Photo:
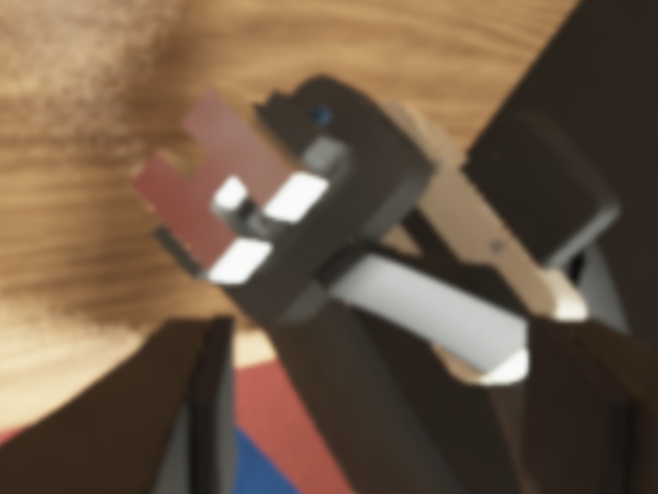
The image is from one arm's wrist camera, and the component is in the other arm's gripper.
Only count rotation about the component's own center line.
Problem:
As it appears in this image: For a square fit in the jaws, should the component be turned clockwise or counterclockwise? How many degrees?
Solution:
Clockwise, 6.2°
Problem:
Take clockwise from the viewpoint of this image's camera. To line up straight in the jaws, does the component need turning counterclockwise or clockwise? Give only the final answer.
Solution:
Clockwise
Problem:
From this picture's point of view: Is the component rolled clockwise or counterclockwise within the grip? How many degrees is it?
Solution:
Counterclockwise, 6.2°
